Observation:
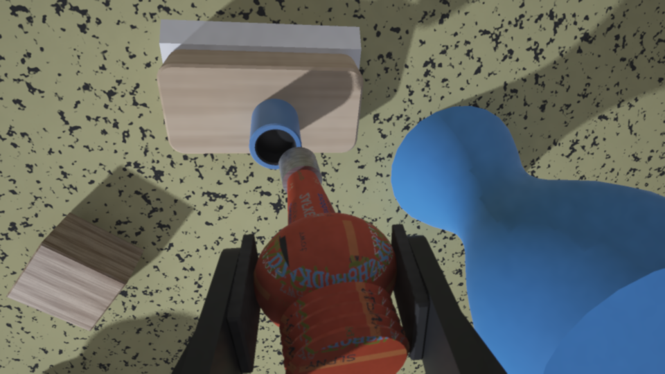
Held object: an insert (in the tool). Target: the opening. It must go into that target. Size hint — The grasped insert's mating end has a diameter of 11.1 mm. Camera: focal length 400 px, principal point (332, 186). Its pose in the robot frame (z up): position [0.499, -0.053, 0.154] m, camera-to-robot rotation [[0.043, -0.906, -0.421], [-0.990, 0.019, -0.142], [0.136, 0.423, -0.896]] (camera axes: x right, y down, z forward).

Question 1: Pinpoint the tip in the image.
(297, 162)

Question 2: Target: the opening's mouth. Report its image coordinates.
(275, 147)

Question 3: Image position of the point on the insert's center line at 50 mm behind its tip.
(334, 306)

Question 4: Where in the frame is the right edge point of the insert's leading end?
(315, 160)

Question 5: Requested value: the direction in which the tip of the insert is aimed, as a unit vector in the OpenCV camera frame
[-0.21, -0.62, 0.75]

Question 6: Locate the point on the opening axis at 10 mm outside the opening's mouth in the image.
(276, 165)

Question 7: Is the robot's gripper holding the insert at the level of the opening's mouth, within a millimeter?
no

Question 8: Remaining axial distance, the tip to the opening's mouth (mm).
6.7 mm

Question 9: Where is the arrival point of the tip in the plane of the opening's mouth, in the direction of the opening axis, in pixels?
(296, 150)

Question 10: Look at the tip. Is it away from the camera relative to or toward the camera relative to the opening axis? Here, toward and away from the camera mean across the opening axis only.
away

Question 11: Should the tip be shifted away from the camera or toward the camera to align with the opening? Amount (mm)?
toward, 1.4 mm

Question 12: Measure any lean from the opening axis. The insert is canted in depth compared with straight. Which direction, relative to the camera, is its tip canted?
Toward the camera

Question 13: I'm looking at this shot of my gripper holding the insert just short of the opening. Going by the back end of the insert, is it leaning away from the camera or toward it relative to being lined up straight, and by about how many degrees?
Away from the camera, 4°

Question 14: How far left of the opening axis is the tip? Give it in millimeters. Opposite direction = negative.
-6.2

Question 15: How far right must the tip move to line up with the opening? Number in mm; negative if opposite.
-6.2

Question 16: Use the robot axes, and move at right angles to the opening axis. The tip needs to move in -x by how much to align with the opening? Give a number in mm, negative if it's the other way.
-1.0

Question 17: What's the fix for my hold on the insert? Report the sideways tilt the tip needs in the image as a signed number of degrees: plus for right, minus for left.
5°

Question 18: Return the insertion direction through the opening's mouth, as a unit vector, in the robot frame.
[0.17, 0.00, -0.99]

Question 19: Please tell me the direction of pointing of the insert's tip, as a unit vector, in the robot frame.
[0.24, 0.09, -0.97]
